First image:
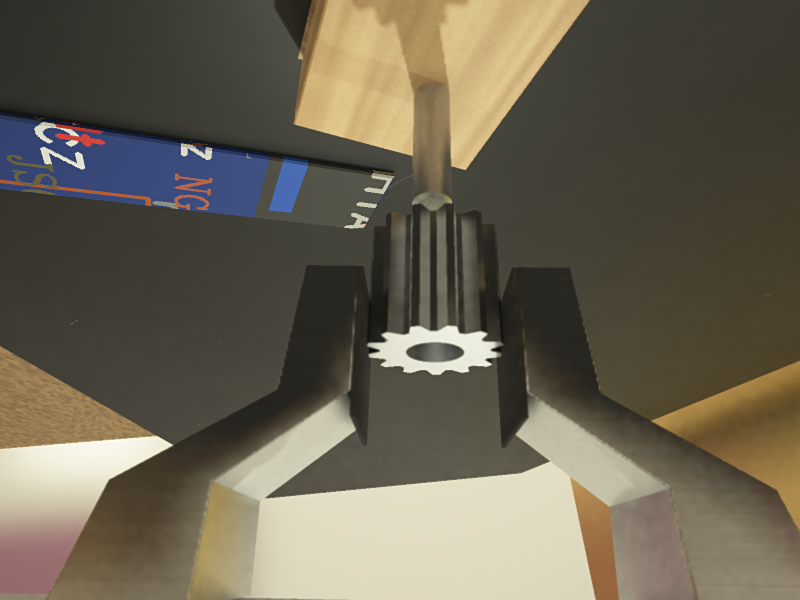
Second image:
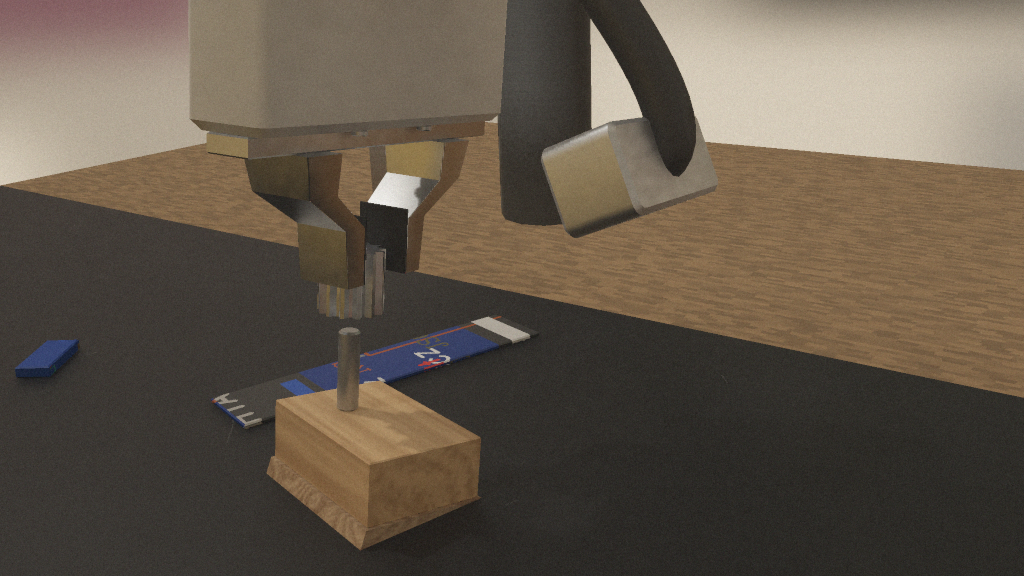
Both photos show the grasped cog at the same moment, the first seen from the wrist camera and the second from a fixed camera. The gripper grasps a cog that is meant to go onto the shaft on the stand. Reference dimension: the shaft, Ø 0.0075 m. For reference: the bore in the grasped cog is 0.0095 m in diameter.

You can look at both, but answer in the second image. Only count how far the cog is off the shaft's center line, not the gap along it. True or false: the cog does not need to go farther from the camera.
False
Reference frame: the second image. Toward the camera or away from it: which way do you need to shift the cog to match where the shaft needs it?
Away
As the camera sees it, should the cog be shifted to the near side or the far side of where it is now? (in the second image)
the far side
